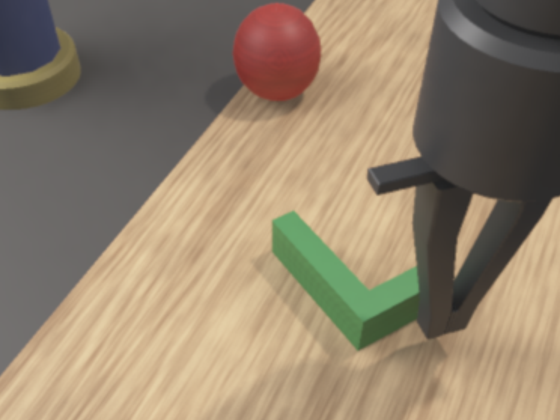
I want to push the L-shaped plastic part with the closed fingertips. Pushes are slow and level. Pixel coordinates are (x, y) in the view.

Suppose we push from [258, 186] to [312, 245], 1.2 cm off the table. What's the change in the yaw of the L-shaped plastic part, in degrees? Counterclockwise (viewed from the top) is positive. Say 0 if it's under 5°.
0
